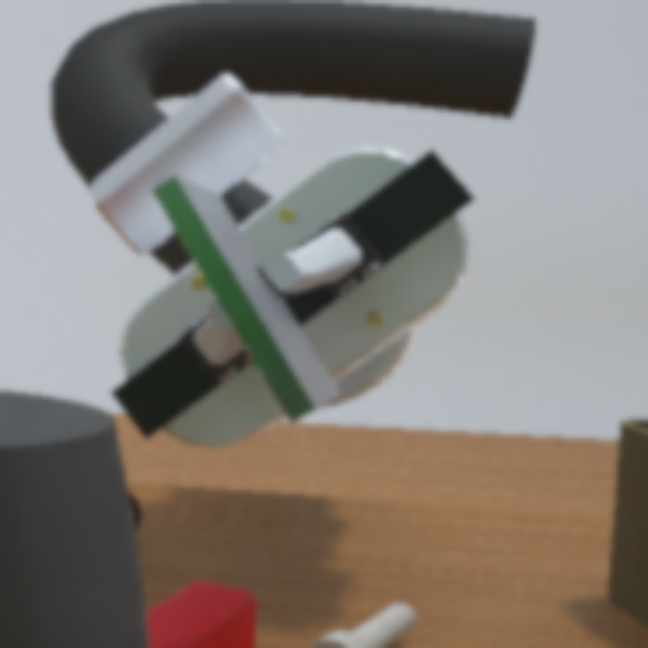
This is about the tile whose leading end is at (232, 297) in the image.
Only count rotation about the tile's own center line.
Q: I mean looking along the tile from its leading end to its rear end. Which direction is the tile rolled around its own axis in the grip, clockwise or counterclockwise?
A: clockwise
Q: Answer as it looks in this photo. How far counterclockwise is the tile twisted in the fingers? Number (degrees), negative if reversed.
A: -8
